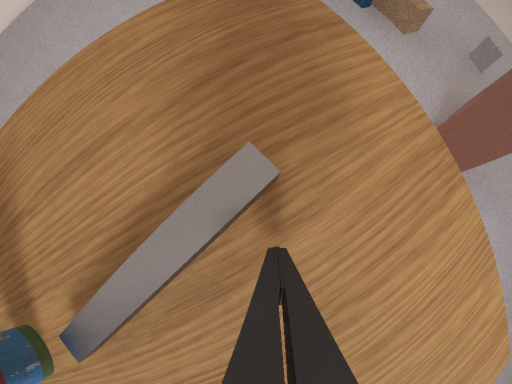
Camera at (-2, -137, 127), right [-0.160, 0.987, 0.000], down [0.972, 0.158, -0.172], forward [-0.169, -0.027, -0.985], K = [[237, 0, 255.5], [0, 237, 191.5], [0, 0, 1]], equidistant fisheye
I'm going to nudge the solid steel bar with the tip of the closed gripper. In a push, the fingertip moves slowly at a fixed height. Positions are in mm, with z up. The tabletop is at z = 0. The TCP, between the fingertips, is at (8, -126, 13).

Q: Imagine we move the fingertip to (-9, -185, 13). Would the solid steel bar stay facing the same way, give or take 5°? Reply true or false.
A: false

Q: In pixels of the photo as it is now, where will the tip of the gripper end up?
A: (165, 202)

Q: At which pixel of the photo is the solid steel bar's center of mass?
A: (148, 272)

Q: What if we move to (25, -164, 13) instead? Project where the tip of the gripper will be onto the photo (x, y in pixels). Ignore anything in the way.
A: (194, 276)

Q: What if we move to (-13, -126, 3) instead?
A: (280, 215)

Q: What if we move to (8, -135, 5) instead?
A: (257, 251)

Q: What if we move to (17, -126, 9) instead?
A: (272, 272)
